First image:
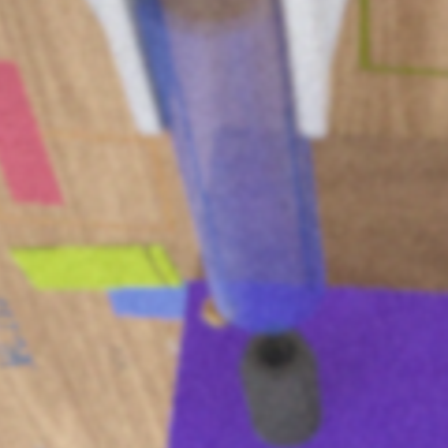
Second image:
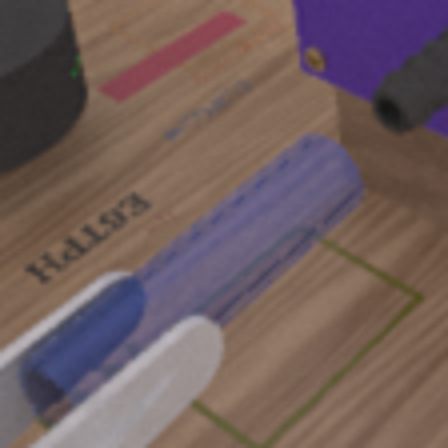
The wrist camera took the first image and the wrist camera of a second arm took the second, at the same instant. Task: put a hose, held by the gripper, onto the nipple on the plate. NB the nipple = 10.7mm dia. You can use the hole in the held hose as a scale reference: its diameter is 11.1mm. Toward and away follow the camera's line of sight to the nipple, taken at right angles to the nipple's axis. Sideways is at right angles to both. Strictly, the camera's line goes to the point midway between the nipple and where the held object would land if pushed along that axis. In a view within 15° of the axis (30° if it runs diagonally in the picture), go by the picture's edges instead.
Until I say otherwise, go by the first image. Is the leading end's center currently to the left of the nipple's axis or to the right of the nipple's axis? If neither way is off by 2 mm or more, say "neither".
neither
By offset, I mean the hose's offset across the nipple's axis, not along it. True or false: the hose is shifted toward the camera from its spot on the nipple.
False
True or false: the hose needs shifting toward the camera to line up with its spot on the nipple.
True
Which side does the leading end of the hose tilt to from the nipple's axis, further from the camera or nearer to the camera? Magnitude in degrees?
Nearer, 1°
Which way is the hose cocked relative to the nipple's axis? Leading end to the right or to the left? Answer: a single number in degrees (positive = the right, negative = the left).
1
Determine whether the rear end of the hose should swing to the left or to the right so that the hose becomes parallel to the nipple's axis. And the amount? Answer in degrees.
Right, 1°
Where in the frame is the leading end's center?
[268, 283]
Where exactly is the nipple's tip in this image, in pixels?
[276, 351]
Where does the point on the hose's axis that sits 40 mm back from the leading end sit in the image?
[229, 74]
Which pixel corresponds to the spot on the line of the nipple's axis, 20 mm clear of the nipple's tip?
[263, 274]
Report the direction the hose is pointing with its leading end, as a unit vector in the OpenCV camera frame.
[-0.02, 0.40, 0.92]
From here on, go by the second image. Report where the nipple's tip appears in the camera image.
[389, 112]
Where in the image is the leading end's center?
[330, 170]
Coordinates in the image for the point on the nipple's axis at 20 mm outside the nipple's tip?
[306, 180]
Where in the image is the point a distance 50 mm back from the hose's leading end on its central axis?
[77, 387]
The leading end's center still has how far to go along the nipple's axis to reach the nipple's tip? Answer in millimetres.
15 mm
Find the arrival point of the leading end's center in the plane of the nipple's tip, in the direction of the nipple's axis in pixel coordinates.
[390, 120]
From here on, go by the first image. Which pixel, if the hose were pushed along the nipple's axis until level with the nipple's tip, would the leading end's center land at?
[277, 339]
